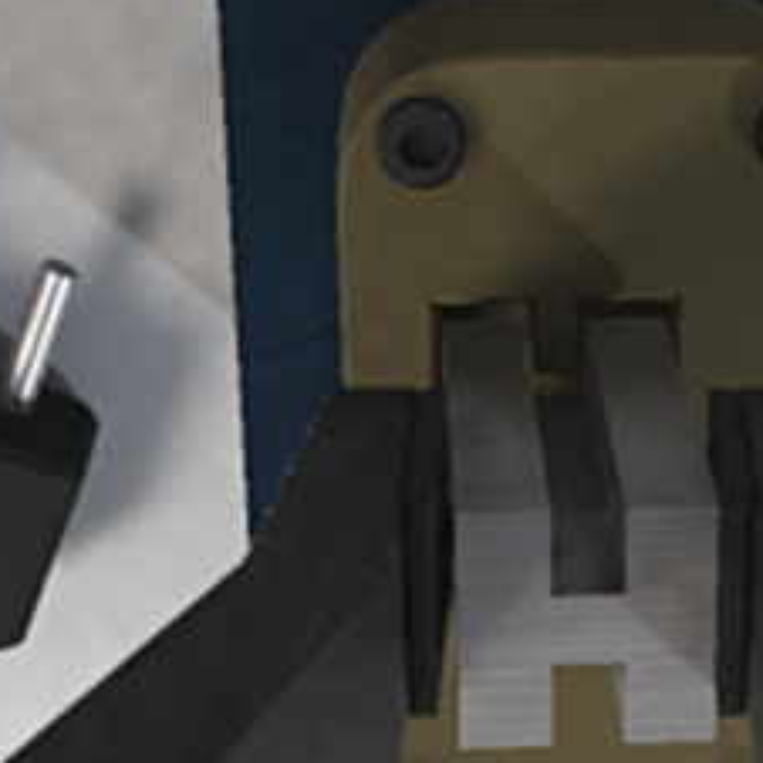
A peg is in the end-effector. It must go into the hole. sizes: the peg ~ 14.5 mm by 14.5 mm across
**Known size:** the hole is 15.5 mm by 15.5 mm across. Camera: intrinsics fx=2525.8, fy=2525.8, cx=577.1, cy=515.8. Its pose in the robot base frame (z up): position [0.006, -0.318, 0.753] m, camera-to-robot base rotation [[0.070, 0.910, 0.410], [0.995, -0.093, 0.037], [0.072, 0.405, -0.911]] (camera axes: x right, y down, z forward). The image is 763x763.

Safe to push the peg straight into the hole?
Yes. It's lined up and straight, so push it straight in.
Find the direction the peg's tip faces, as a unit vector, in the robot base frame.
[0.00, 0.00, -1.00]
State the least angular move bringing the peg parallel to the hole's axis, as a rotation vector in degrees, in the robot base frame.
[0, 0, 0]
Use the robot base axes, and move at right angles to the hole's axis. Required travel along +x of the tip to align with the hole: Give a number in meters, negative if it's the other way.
0.0002
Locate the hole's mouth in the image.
[556, 413]
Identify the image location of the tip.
[553, 422]
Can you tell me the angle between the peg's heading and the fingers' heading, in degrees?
4.3°
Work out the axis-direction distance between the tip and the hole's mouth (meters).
0.0021 m
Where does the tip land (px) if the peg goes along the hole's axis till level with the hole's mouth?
[551, 411]
